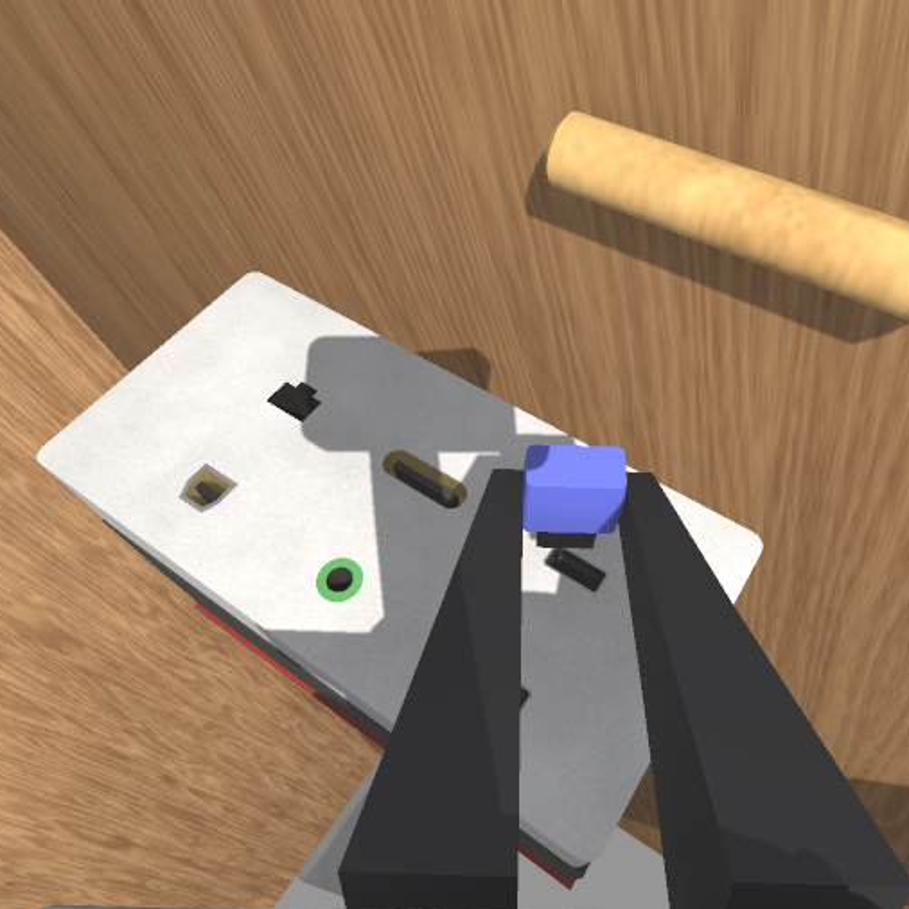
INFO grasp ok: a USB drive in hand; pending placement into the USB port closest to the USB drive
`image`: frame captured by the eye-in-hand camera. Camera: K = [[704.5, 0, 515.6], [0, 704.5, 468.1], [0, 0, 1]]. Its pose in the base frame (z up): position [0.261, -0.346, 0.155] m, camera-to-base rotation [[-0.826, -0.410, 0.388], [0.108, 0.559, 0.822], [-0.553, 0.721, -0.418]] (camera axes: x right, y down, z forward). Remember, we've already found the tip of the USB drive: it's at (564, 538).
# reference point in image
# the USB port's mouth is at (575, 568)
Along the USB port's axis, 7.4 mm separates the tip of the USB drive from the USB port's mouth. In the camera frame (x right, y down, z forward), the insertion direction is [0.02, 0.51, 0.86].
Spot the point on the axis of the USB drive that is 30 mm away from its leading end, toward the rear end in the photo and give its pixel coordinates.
(575, 467)
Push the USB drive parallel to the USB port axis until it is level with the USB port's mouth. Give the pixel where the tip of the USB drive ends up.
(563, 553)
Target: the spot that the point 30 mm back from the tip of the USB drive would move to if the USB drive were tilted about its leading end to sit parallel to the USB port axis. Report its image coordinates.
(570, 464)
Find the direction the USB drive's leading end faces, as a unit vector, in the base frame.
[0.14, 0.99, 0.00]
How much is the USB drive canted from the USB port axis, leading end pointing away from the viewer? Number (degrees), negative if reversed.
1
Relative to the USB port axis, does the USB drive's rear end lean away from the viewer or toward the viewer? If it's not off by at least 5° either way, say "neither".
neither
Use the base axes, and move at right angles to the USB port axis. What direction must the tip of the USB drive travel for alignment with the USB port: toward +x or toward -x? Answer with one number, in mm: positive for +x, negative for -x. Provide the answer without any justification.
-4.1
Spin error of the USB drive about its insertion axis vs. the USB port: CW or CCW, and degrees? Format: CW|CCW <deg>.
CCW 32
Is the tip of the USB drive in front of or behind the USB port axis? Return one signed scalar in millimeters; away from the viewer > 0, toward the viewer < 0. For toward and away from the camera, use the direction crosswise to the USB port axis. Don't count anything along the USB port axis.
3.2
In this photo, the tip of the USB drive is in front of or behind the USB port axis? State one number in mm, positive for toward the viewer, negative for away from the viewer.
-3.2
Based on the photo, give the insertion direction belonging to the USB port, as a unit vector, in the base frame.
[0.10, 0.99, 0.00]
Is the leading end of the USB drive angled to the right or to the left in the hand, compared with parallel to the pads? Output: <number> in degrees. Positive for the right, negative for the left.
0
